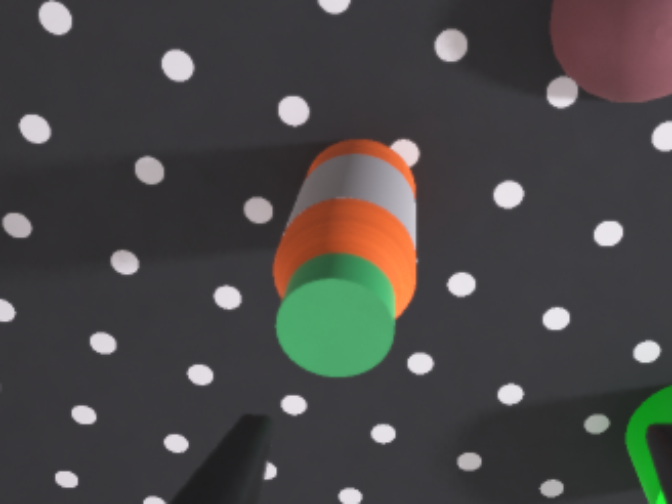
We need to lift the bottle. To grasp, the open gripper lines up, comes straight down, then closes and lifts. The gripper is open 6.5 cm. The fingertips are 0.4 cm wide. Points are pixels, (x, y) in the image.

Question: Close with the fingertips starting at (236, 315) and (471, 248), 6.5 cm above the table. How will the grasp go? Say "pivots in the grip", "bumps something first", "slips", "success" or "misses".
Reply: success
